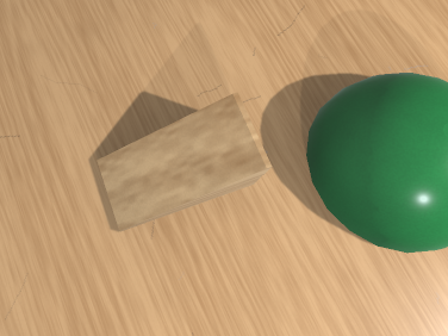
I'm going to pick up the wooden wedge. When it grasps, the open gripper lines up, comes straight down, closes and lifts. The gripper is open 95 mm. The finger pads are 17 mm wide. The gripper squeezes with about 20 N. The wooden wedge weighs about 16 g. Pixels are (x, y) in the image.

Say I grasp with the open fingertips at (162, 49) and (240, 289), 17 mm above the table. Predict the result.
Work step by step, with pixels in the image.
Way in: clear.
The fingers overlap it by 6 mm from their tips.
Width at the pads: 29 mm
Once gripped, the pads press on it about 5° from head-on.
Weight: about 16 g
Center of mass: (194, 160), 3 mm horizontally from the middle of where it's gripped
The pads can hold that.
Answer: It's held firmly, and lifts cleanly.
